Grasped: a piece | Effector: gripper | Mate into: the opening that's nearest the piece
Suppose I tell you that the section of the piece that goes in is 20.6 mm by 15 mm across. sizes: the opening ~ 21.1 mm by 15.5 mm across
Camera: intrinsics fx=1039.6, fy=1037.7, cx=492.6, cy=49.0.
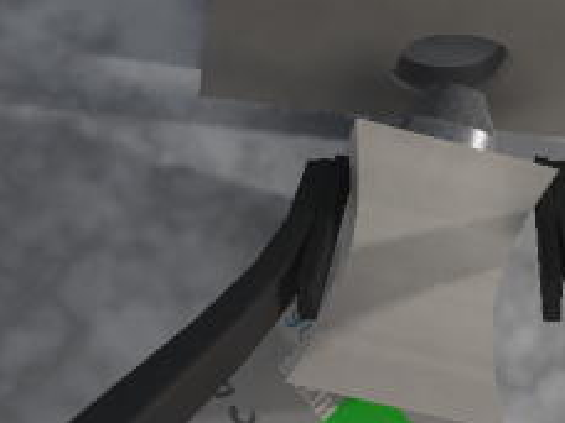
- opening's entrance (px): (450, 67)
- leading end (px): (456, 92)
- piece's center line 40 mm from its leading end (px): (392, 356)
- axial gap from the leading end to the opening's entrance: 3 mm
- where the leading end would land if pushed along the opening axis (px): (456, 71)

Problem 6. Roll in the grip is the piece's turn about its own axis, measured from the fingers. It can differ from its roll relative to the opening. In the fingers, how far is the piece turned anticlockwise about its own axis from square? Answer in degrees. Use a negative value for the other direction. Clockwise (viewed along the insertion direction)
-11

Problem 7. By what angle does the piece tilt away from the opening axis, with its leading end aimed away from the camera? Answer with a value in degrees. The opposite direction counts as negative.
-10

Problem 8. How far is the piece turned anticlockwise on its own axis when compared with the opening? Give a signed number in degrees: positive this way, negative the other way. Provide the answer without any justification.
6
